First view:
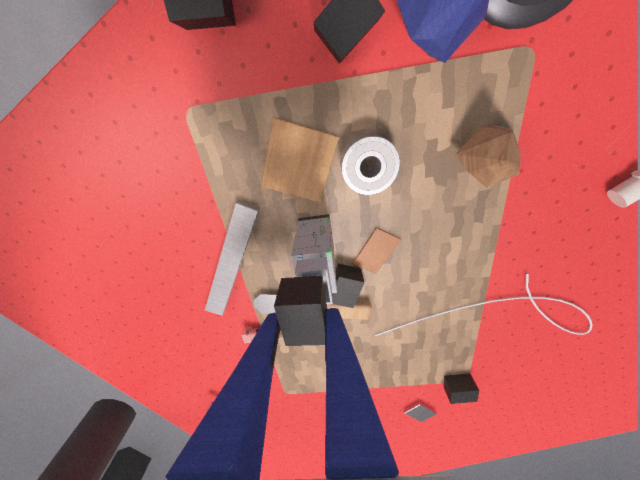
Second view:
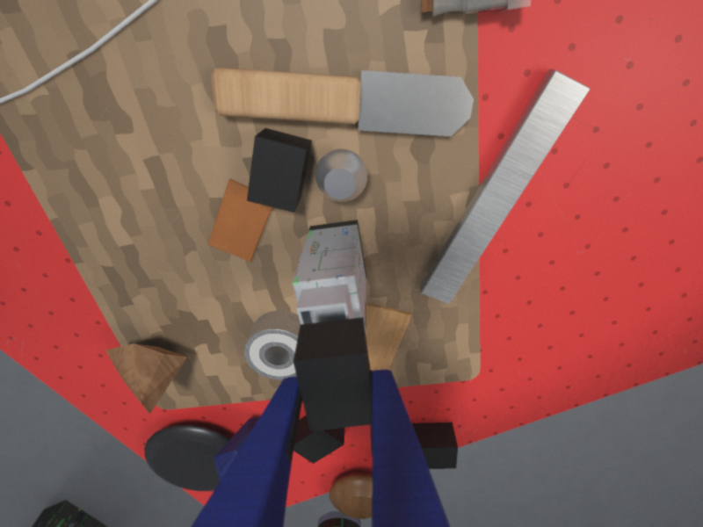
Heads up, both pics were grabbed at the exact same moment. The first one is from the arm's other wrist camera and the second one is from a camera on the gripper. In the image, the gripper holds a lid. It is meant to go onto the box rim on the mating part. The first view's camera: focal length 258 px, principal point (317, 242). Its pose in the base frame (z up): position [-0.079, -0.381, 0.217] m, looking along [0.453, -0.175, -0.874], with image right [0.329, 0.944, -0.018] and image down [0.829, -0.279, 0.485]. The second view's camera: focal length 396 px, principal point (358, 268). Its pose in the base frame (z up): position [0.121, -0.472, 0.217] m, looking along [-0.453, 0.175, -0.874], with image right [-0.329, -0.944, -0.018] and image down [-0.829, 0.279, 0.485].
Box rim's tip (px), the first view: (314, 289)
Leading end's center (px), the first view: (305, 296)
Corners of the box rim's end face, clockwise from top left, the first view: (294, 272), (327, 269), (332, 304), (302, 307)
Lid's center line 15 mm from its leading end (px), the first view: (303, 315)
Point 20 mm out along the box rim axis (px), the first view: (313, 310)
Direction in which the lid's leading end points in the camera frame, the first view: [0.06, -0.53, 0.84]
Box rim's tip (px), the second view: (327, 333)
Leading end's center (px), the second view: (337, 354)
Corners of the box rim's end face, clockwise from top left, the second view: (296, 308), (346, 302), (356, 356), (310, 361)
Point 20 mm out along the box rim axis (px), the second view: (323, 365)
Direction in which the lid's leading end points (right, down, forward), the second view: [-0.02, -0.43, 0.90]
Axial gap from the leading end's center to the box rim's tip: 11 mm
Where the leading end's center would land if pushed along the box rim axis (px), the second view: (339, 337)
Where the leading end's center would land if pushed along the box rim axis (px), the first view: (306, 286)

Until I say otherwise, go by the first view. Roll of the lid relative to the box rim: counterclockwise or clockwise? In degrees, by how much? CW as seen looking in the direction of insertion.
Clockwise, 1°

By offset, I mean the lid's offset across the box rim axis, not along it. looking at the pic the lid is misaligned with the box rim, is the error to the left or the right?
to the left

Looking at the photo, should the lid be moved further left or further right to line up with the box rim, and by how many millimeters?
Further right, 5 mm

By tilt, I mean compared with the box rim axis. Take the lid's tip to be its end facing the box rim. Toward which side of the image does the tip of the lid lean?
Right

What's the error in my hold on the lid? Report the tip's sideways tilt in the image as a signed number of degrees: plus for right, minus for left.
2°

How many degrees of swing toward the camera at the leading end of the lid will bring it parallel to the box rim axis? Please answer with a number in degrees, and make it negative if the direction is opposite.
-3

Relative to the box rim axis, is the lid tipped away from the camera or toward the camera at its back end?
Away

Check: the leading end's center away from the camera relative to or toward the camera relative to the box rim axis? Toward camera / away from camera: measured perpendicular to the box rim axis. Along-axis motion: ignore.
Toward

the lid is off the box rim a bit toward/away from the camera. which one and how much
toward, 2 mm

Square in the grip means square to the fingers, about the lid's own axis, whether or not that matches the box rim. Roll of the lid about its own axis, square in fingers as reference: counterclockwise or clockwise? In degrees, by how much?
0°

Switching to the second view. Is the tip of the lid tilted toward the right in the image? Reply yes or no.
no

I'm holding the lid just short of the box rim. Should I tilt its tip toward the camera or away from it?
Toward the camera.

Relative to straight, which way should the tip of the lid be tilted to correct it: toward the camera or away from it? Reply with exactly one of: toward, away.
toward
